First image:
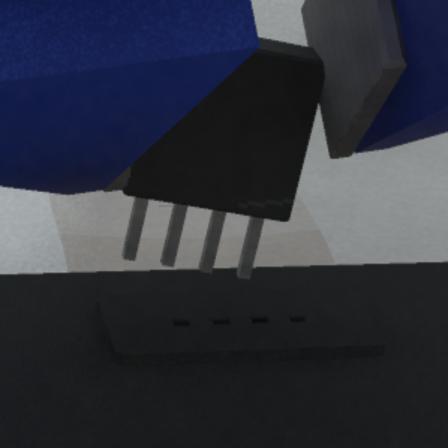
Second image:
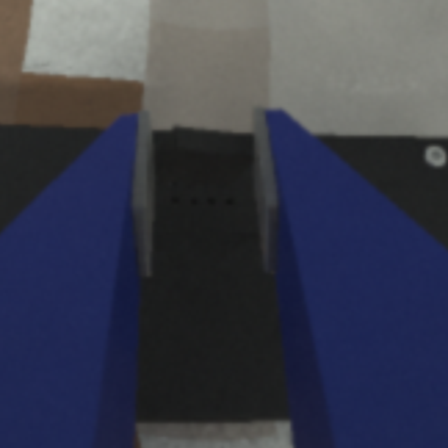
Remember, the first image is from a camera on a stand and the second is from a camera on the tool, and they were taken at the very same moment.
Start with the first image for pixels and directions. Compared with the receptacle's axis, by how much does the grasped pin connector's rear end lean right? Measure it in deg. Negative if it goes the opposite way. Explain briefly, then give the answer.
Tip at (186, 267)
10 mm back along its center line: (211, 161)
If it were straight, that would be at (188, 160)
The difference has a component of 22.6 px right
At about 11.57 px/mm, that's 22.6 / 11.57 = 2.0 mm
Its rear end leans asin(2.0 / 10) = 12° that way, so its tip points left
Final answer: +12
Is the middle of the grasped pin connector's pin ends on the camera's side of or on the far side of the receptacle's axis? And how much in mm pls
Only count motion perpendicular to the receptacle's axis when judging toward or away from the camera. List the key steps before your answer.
The first image: tip at (186, 267), receptacle at (240, 319)
The second image: tip at (180, 185), receptacle at (202, 200)
Let g be the gap along the axis, d the offset away from the first image's camera, and s the offset to the right in the first image
s ≈ -4.9 mm
In the first image it looks 4.5 mm out along the axis: 0.92 g + 0.39 d = 4.5
In the second image it looks 1.6 mm out along the axis: 0.37 g + 0.92 d + 0.12 s = 1.6
Solving: g = 4.7 mm, d = 0.5 mm
Final answer: 0.5 mm to the far side
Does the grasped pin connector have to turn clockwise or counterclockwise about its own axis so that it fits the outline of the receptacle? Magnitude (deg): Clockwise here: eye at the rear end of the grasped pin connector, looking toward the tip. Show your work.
Across its tip, its midline runs from (122, 257) to (248, 277)
Matched to the receptacle, that would run from (122, 256) to (248, 277)
So it's rolled about 1° counterclockwise
Final answer: 1° clockwise
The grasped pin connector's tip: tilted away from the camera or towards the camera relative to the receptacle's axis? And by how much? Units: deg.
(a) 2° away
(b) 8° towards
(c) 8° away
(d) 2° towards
d
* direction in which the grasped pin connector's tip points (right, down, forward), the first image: [-0.27, 0.88, 0.38]
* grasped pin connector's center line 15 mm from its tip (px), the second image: (205, 155)
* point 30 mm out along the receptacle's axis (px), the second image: (222, 138)
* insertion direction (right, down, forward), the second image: [-0.10, 0.51, 0.85]
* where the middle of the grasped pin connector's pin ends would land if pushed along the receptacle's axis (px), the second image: (178, 193)
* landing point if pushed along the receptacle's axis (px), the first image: (185, 315)
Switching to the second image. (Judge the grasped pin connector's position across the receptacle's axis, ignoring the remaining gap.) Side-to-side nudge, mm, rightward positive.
4.9 mm
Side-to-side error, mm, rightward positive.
-4.9 mm
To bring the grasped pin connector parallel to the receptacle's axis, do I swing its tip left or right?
right
